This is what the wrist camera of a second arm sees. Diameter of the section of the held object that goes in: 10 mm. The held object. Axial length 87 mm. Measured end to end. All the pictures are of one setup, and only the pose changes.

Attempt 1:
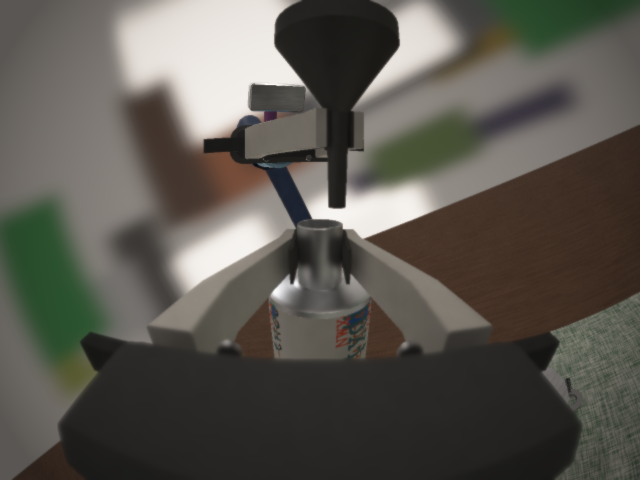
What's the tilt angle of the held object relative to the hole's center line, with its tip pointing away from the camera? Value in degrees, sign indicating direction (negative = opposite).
0.0
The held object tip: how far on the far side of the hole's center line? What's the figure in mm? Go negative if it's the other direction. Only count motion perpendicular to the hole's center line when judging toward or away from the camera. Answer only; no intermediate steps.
-8.9
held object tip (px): [336, 207]
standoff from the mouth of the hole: 9.5 mm

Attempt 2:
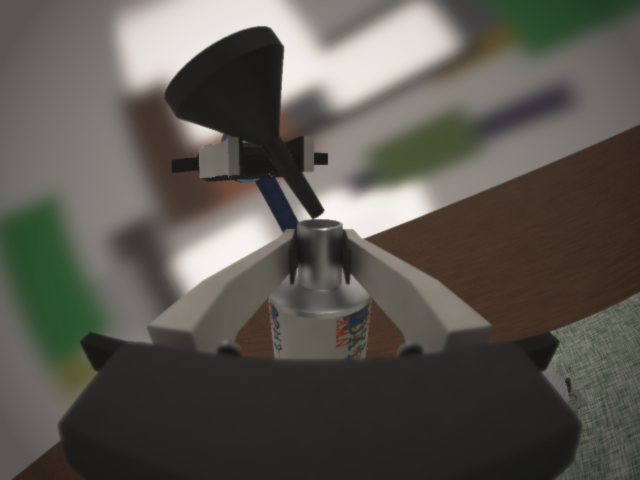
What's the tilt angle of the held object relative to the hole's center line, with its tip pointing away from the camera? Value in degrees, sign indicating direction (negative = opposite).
13.7
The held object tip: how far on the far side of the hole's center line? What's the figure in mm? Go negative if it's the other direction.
2.6
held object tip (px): [318, 213]
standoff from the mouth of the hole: 4.3 mm

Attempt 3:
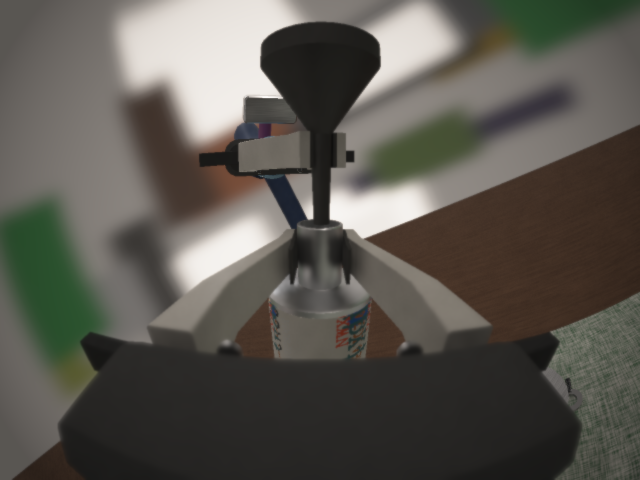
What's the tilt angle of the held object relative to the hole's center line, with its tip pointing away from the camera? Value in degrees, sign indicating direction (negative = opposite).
0.1
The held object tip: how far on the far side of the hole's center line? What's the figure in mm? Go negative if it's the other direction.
-1.9
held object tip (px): [321, 223]
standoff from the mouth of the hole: 0.4 mm
